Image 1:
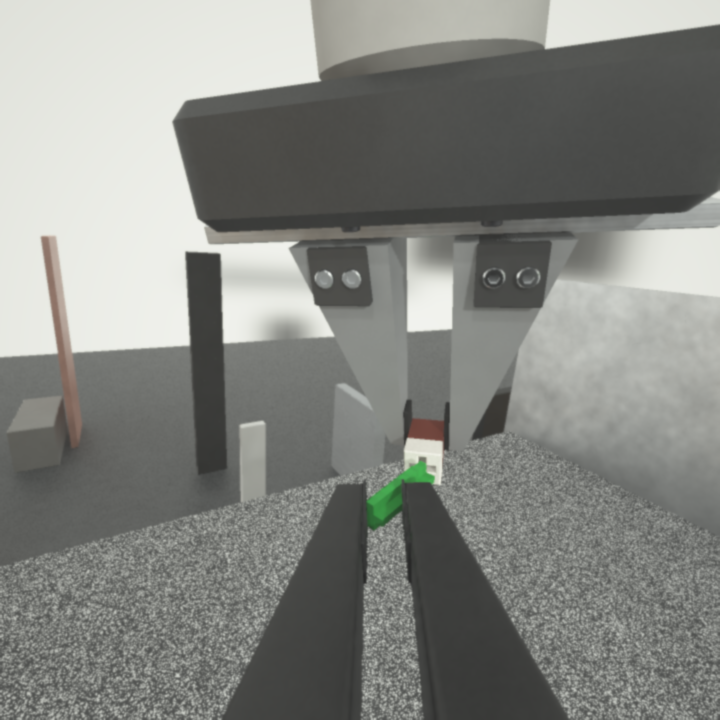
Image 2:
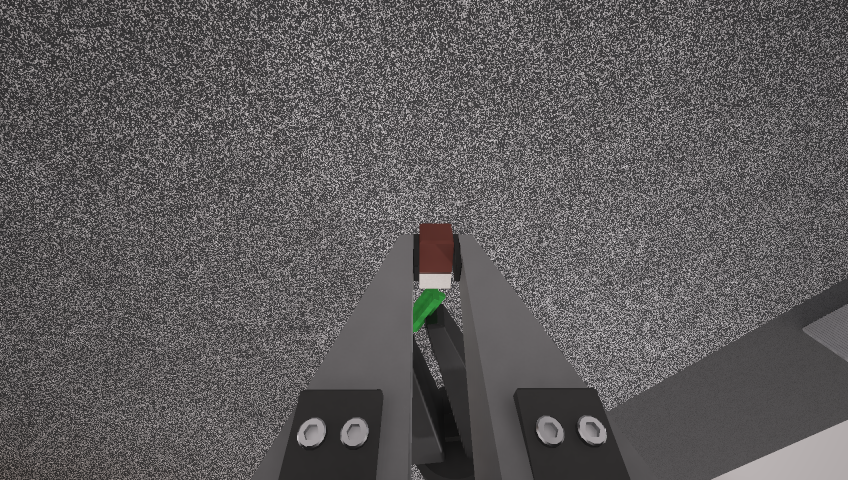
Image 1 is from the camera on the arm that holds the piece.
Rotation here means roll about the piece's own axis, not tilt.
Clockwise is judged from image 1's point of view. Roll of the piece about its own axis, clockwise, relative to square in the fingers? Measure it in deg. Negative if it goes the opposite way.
1
